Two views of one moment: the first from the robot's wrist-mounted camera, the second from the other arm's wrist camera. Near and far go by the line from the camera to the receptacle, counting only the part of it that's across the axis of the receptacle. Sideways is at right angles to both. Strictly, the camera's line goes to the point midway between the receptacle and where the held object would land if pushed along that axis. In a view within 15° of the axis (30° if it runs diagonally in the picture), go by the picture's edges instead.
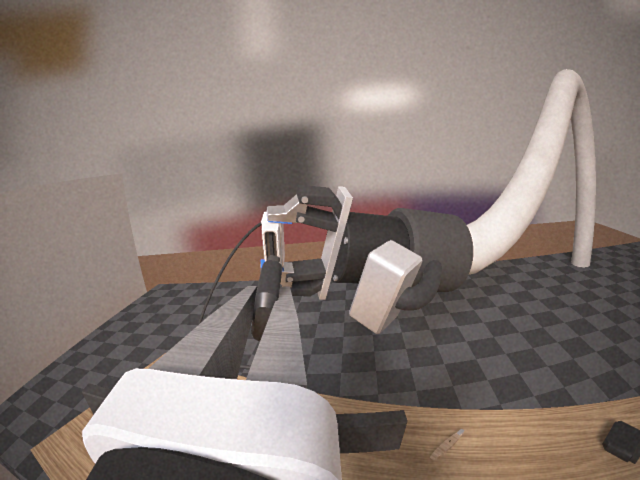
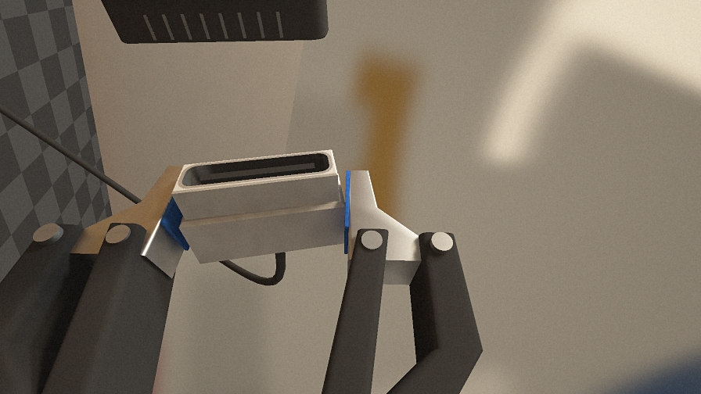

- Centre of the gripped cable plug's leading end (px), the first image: (270, 276)
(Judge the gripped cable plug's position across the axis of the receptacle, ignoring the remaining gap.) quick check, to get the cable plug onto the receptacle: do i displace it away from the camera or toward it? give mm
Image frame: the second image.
away from the camera, 3.5 mm
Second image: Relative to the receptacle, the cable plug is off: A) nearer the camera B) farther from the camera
A
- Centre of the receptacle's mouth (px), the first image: (271, 252)
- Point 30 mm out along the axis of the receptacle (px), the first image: (266, 277)
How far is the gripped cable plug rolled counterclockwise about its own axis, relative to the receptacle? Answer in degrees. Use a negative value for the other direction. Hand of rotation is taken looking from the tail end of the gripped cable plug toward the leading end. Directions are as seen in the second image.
-12.0
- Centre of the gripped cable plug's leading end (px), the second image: (227, 36)
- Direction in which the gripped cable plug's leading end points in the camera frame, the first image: [-0.01, -0.54, 0.84]
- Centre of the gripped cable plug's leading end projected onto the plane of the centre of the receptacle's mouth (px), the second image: (263, 176)
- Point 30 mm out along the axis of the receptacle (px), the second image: (221, 31)
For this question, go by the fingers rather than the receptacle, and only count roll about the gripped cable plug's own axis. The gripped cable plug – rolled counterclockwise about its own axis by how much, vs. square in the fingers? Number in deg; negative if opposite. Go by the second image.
-12.0
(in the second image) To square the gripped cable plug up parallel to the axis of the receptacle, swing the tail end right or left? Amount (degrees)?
1.0° right
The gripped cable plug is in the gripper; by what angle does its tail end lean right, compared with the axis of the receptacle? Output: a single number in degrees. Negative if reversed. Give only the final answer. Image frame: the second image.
-1.0
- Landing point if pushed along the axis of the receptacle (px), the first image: (275, 250)
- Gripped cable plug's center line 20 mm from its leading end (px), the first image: (267, 297)
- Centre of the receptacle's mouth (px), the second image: (258, 168)
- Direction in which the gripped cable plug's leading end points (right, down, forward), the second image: [0.03, 0.74, 0.67]
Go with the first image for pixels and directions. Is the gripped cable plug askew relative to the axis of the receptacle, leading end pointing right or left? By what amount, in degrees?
0.3° left
